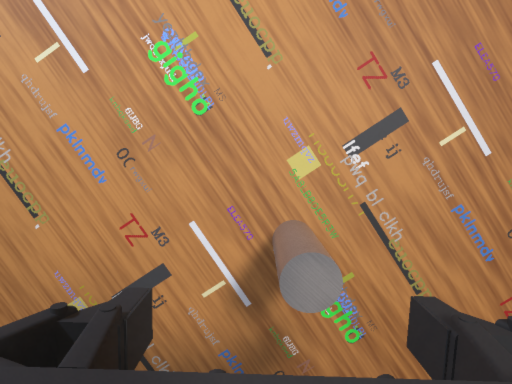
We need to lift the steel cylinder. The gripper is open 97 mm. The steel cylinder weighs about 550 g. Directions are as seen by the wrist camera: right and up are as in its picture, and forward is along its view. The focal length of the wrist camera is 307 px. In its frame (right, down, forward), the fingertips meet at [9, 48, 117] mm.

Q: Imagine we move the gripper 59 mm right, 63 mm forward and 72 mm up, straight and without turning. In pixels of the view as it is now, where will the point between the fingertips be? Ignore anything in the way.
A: [372, 150]

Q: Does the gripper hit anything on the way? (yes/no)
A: no
